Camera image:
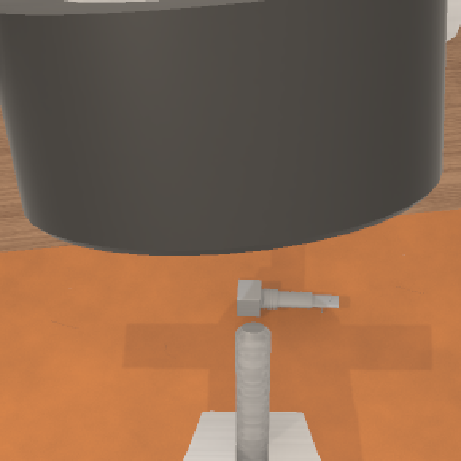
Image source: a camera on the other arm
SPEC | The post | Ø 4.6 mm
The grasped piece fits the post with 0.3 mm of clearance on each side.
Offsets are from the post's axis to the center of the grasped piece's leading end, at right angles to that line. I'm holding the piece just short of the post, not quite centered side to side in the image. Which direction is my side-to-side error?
Leftward.
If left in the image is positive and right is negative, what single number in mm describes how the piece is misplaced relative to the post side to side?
+2.6 mm
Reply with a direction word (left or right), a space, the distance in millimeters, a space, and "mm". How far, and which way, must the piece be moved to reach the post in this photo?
right 2.6 mm
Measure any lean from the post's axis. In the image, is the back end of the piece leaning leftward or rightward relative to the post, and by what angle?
Leftward, 5°
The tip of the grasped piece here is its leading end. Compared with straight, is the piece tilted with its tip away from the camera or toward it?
It's tilted with its tip toward the camera.
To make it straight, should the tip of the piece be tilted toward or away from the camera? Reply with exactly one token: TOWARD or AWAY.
AWAY
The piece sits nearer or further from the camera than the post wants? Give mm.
Nearer, 2.3 mm.
